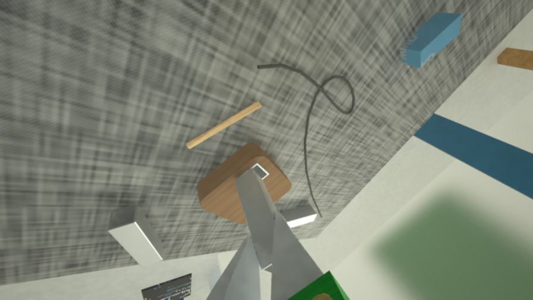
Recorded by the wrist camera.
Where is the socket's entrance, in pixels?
(254, 176)
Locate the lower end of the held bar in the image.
(248, 180)
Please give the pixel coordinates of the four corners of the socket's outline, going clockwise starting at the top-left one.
(239, 178), (256, 164), (267, 174), (251, 187)
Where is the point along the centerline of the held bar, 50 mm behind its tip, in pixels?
(267, 228)
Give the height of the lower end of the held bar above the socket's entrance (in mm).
3.2 mm
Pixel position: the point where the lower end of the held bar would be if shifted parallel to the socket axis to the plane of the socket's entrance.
(247, 177)
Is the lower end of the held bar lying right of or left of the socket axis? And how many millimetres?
left, 6.1 mm
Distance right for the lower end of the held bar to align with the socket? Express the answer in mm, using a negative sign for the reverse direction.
6.1
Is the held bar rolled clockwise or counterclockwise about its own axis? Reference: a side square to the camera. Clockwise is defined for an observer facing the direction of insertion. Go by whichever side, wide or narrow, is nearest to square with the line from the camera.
counterclockwise
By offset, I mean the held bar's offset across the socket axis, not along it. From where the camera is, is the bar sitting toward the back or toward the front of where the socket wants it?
front
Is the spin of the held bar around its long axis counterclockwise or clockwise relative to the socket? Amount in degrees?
clockwise, 4°
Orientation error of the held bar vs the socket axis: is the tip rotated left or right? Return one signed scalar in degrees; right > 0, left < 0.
4
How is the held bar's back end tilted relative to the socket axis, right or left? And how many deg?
left, 4°
